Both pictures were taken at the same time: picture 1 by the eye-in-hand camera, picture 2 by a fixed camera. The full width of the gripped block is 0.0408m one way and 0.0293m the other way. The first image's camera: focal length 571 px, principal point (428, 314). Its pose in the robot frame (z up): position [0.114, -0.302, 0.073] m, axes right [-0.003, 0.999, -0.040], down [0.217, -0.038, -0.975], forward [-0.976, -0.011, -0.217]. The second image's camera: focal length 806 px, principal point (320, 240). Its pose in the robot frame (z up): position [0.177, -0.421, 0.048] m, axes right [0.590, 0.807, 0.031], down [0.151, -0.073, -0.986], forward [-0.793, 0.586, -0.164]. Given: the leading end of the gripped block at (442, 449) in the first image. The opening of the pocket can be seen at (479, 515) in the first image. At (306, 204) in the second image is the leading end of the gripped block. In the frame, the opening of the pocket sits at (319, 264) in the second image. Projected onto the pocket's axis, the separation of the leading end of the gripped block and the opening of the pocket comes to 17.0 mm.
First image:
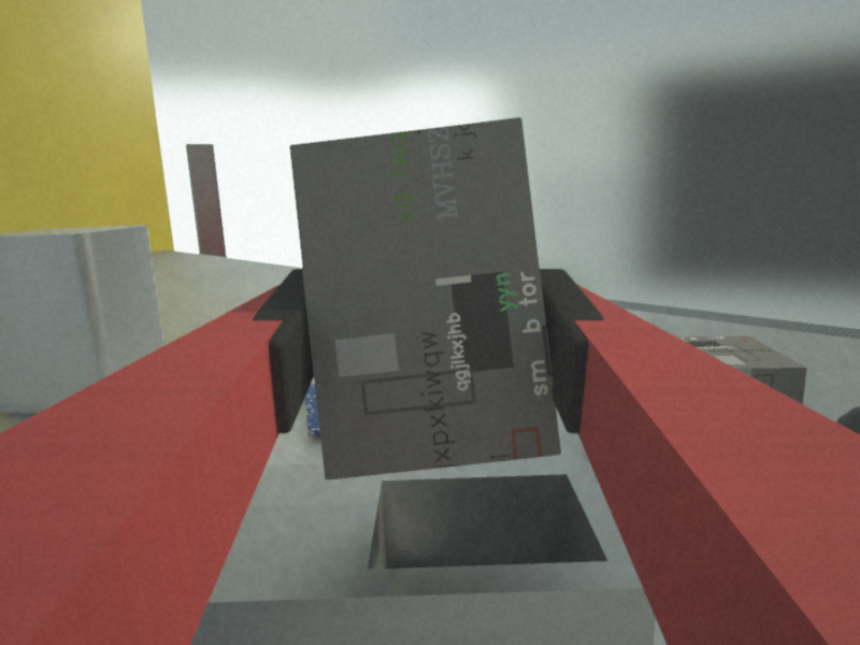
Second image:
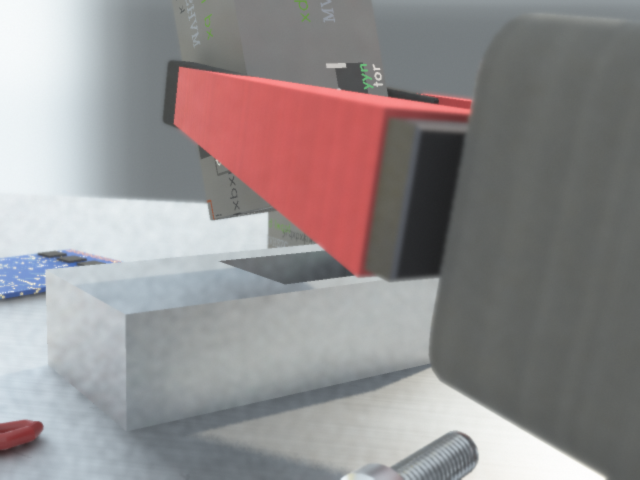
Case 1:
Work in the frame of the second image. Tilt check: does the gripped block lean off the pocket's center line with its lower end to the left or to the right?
right

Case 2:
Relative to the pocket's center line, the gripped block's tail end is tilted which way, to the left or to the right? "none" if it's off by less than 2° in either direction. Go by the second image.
left

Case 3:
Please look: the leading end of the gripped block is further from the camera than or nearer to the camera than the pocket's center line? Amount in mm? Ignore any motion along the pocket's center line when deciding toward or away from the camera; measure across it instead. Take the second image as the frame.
nearer, 7.3 mm

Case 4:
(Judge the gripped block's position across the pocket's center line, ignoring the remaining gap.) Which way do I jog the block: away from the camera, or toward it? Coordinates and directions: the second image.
away

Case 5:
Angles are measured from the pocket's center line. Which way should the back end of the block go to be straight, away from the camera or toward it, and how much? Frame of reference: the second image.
Toward the camera, 9 degrees.

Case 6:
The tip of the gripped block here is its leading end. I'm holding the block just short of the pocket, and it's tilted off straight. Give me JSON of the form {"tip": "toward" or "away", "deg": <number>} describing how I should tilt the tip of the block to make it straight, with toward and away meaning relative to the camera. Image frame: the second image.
{"tip": "away", "deg": 9}
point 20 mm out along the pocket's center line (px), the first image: (477, 426)
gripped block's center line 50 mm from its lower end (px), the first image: (414, 199)
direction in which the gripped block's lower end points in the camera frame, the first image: [0.11, 0.99, -0.02]
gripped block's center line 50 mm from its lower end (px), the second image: (273, 11)
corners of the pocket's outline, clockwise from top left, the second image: (217, 261), (346, 248), (421, 267), (284, 284)
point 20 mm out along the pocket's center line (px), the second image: (321, 190)
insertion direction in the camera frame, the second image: [-0.03, 0.99, 0.16]
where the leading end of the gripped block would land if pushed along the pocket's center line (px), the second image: (305, 269)
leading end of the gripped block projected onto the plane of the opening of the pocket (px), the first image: (445, 527)

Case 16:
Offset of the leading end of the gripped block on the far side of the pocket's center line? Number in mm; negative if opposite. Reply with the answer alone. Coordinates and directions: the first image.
-4.0

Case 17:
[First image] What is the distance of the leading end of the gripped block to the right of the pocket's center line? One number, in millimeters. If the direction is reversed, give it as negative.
-7.2
